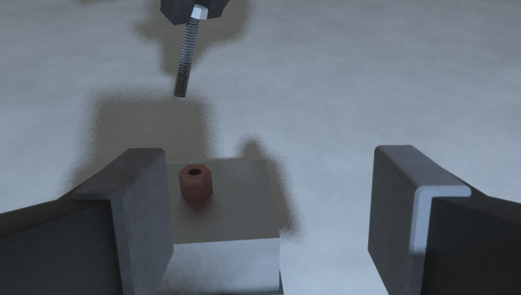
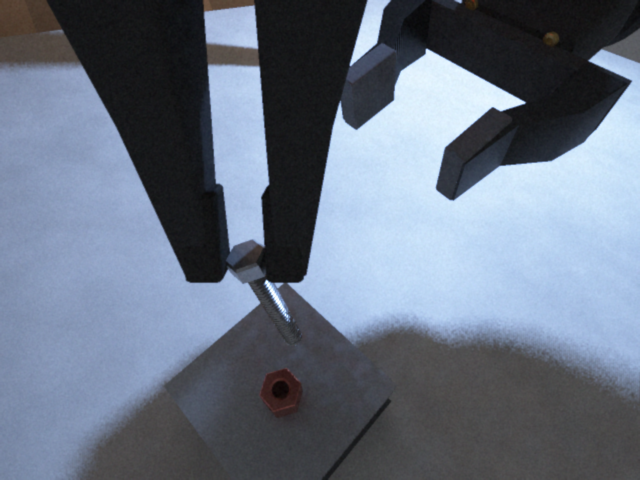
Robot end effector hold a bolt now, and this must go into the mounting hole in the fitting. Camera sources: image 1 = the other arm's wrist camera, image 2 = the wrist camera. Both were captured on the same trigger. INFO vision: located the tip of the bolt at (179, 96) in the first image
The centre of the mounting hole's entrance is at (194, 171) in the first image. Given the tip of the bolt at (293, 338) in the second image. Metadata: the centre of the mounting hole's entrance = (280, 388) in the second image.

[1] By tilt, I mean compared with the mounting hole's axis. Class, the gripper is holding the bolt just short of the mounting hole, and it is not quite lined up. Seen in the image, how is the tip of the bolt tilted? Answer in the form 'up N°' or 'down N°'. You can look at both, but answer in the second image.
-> down 9°
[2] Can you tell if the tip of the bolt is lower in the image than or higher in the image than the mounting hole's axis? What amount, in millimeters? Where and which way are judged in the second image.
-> 4.3 mm higher
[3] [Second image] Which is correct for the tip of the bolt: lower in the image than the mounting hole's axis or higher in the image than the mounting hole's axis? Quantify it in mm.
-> 4.3 mm higher
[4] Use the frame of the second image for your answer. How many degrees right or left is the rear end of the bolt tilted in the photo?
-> 13° left.
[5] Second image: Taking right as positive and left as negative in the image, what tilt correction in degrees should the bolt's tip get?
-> -13°
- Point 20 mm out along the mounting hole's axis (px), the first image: (190, 132)
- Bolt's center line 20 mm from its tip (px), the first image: (188, 45)
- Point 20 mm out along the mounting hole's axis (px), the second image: (274, 374)
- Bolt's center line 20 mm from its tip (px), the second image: (269, 295)
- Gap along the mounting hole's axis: 39.6 mm
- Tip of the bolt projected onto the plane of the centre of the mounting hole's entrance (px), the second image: (300, 376)
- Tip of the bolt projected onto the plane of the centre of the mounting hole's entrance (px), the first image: (189, 180)
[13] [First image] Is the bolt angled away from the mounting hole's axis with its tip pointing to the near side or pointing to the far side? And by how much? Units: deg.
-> 1 deg to the near side
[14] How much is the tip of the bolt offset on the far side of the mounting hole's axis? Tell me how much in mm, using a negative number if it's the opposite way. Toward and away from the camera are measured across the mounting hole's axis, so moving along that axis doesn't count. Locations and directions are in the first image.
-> -7.5
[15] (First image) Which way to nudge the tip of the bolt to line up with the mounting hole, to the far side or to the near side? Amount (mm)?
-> 7.5 mm to the far side
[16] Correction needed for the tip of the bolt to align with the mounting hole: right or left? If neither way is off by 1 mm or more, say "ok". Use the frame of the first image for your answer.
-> Right
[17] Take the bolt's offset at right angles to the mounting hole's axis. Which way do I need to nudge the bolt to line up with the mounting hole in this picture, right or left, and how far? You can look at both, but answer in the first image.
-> Right, 2.9 mm
